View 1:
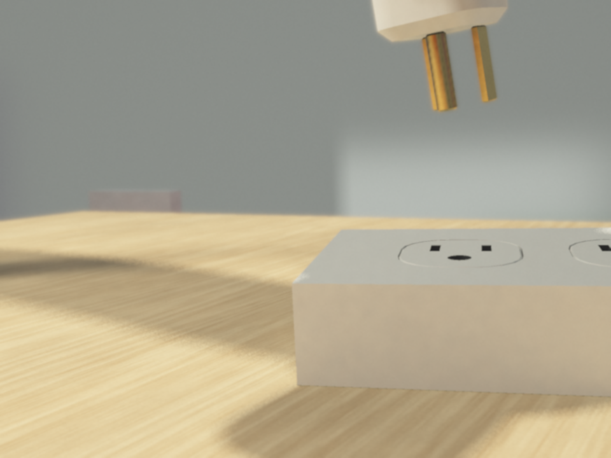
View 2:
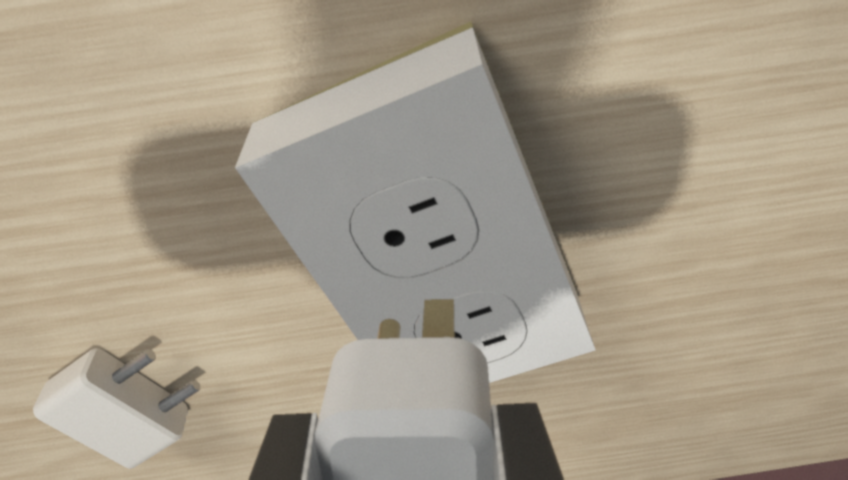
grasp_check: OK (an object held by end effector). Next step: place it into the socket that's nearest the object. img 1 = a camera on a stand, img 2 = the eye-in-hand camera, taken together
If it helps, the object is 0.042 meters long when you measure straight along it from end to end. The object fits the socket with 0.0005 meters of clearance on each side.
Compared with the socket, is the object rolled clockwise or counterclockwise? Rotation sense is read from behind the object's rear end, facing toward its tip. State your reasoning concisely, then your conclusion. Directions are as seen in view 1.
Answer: Across its tip, its midline runs from (430, 112) to (485, 103)
Matched to the socket, that would run from (427, 113) to (487, 102)
So it's rolled about 20° clockwise
=> clockwise
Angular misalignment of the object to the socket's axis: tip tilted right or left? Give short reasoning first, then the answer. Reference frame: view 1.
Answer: Tip at (457, 107)
20 mm back along its center line: (443, 23)
If it were straight, that would be at (456, 21)
The difference has a component of 12.4 px left
At about 4.33 px/mm, that's 12.4 / 4.33 = 2.9 mm
Its rear end leans asin(2.9 / 20) = 8° that way, so its tip points right
=> right
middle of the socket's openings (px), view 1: (460, 252)
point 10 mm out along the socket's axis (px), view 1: (459, 212)
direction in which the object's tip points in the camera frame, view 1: [0.19, 0.97, 0.16]
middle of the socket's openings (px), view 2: (414, 230)
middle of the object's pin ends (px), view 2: (417, 325)
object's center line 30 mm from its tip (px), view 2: (408, 427)
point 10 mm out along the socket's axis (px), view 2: (415, 254)
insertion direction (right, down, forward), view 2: [-0.03, -0.60, 0.80]
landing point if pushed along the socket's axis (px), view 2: (414, 229)
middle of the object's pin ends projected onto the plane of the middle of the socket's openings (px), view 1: (459, 252)
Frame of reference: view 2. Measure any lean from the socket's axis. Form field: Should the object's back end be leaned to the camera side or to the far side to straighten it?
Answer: The back end should be leaned 7° to the far side.
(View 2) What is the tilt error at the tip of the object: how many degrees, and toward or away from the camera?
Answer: 7° away from the camera
